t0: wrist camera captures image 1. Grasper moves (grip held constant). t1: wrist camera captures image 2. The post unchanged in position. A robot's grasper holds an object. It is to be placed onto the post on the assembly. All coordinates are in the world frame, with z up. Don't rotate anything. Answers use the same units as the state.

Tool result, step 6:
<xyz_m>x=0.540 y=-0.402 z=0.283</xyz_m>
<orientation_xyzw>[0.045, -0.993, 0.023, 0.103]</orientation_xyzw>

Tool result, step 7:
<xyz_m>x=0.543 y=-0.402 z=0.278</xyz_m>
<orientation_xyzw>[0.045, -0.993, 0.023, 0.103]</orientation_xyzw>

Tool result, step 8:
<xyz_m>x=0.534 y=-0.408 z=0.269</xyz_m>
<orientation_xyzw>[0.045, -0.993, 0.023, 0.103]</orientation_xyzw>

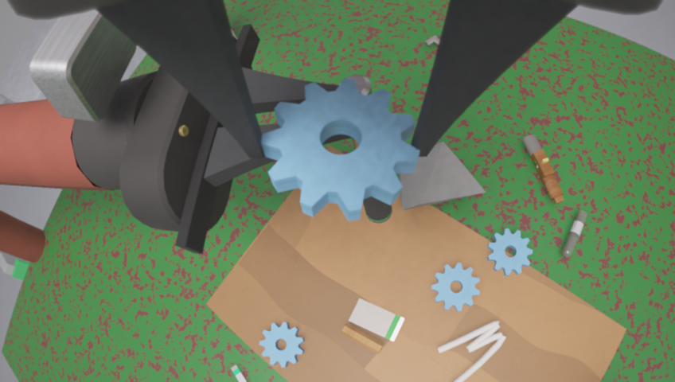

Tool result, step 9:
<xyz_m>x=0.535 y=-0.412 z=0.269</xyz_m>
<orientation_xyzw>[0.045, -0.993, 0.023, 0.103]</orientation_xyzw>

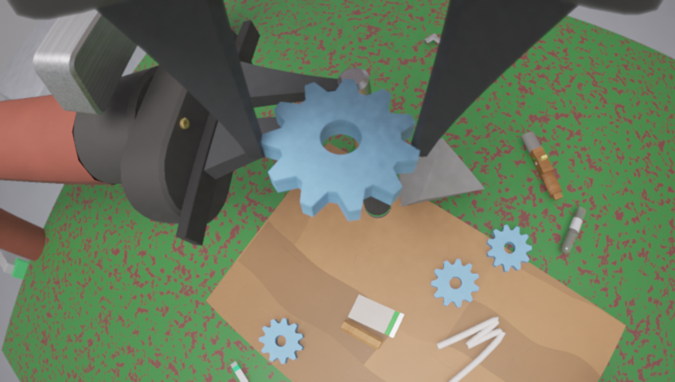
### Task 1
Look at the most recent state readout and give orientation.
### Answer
[0.045, -0.993, 0.023, 0.103]

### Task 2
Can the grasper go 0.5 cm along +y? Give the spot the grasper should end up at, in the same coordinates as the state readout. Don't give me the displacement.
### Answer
x=0.535 y=-0.407 z=0.269

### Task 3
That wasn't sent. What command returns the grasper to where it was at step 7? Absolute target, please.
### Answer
x=0.543 y=-0.402 z=0.278
